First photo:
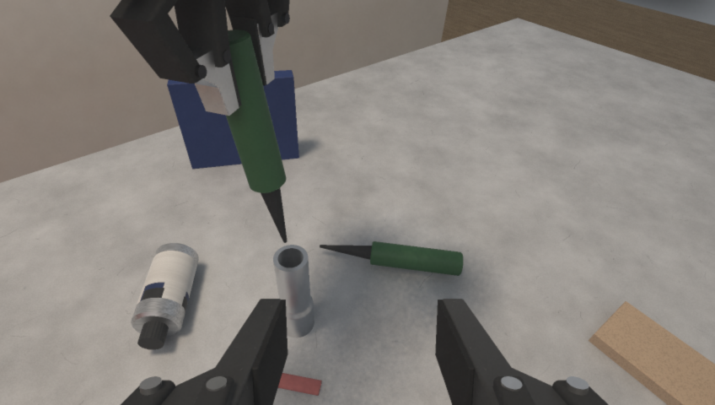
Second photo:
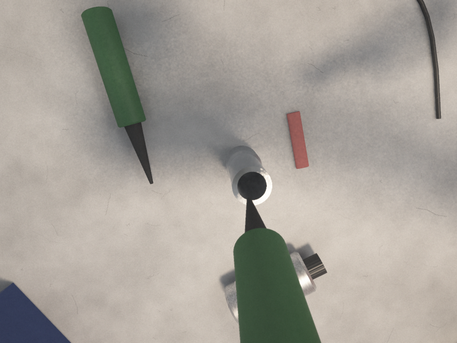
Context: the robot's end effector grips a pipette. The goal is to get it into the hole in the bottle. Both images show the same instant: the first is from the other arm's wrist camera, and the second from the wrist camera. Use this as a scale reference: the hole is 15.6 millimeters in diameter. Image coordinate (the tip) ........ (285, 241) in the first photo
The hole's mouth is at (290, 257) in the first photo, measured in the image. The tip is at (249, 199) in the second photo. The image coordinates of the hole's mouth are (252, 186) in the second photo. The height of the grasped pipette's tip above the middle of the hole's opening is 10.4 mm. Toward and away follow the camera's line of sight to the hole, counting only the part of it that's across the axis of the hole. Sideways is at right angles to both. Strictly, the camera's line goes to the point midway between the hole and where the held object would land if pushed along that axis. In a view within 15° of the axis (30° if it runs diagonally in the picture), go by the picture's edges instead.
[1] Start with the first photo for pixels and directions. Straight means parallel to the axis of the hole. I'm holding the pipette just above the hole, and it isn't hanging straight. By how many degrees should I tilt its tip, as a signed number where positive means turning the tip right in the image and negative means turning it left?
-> -6.9°
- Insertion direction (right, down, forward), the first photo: [-0.05, 0.74, 0.67]
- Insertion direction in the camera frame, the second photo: [-0.03, -0.20, 0.98]
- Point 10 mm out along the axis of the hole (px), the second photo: (254, 191)
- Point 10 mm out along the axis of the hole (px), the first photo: (289, 247)
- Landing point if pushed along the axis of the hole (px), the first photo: (286, 252)

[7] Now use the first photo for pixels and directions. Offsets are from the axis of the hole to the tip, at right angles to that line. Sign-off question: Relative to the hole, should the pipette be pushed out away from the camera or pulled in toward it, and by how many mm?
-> In toward the camera, 4.5 mm

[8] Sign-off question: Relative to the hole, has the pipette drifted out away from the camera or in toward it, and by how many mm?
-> Out away from the camera, 4.5 mm

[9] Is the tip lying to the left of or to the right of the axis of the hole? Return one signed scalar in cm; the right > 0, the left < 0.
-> -0.21
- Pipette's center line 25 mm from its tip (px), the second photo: (254, 224)
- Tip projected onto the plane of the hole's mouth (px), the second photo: (247, 194)
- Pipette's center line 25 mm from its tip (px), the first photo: (276, 209)

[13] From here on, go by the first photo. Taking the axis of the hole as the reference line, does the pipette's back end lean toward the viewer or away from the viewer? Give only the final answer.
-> Away

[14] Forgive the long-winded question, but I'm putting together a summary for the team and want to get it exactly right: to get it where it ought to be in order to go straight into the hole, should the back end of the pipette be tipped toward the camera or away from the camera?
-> Toward

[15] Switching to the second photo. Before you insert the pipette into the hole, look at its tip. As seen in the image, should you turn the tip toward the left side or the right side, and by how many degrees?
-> The left side, 3.0 degrees

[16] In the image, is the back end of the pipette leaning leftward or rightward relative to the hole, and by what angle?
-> Leftward, 3.0°
